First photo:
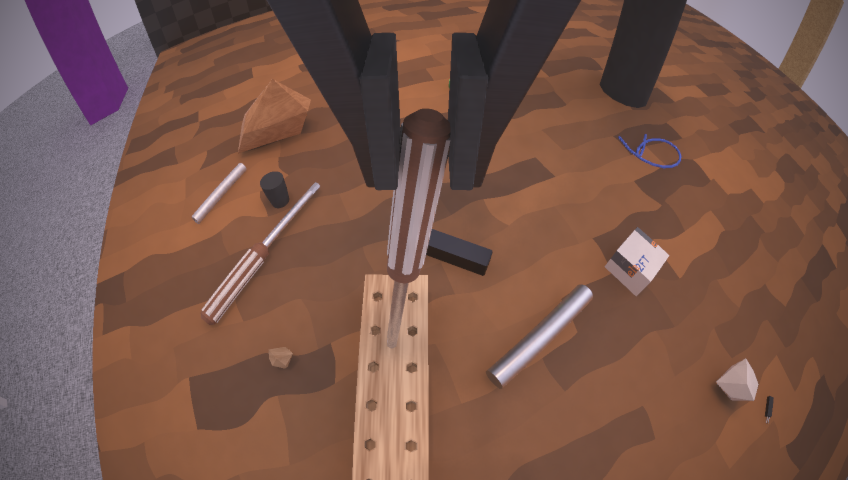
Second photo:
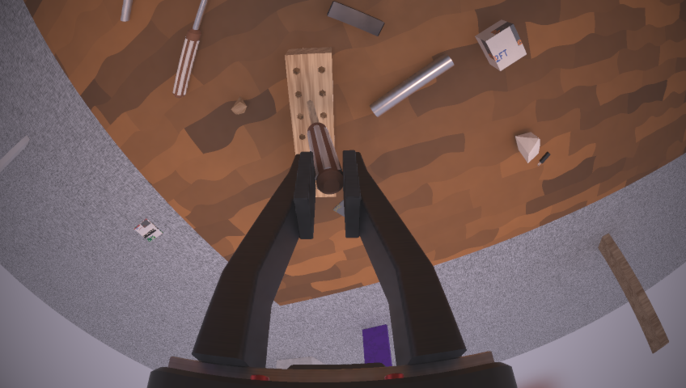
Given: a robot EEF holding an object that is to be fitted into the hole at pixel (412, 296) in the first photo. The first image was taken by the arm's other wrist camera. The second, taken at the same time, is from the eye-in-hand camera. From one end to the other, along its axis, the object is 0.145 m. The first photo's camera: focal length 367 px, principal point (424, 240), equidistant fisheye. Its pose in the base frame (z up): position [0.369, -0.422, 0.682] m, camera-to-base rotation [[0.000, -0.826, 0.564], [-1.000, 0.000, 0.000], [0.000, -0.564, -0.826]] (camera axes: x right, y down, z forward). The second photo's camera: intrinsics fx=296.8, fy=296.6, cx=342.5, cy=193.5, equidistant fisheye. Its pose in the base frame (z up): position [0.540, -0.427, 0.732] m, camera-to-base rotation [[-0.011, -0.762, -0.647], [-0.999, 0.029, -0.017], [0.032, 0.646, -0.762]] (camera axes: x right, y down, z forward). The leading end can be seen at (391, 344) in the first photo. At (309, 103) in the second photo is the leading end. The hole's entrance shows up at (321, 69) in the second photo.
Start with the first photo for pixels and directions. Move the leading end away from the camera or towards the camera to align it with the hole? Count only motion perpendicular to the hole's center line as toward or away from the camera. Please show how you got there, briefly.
The first photo: leading end at (391, 344), hole at (412, 296)
The second photo: leading end at (309, 103), hole at (321, 69)
Let g be the gap along the axis, d the offset away from the first photo's camera, and s the offset to the right in the first photo
s ≈ -16.3 mm
In the first photo it looks -26.9 mm out along the axis: 0.43 g + 0.9 d + 0.08 s = -26.9
In the second photo it looks 31.3 mm out along the axis: 0.28 g - 0.91 d - 0.29 s = 31.3
Solving: g = 1.0 mm, d = -28.9 mm
Answer: away
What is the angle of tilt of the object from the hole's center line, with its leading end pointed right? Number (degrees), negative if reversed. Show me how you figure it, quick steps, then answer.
Leading end at (391, 344)
50 mm back along its center line: (398, 299)
If it were straight, that would be at (382, 309)
The difference has a component of 17.0 px right
At about 2.19 px/mm, that's 17.0 / 2.19 = 7.8 mm
Its tail end leans asin(7.8 / 50) = 9° that way, so its leading end points left
Answer: -9
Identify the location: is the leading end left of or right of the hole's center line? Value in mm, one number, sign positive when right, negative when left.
-16.3
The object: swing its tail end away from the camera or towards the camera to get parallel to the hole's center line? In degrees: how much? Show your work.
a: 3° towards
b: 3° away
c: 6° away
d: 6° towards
If it were straight, the object would be seen about 19° from end-on
It's seen about 25° from end-on
Its tail end leans 25 - 19 = 6° away from the camera, so its leading end points towards the camera
Answer: d
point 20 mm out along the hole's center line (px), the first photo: (411, 281)
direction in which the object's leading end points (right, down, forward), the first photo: [-0.14, 0.65, 0.75]
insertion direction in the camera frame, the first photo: [0.00, 0.56, 0.83]
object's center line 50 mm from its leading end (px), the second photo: (314, 120)
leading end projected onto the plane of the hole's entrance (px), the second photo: (310, 102)
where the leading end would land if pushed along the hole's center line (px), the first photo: (391, 344)
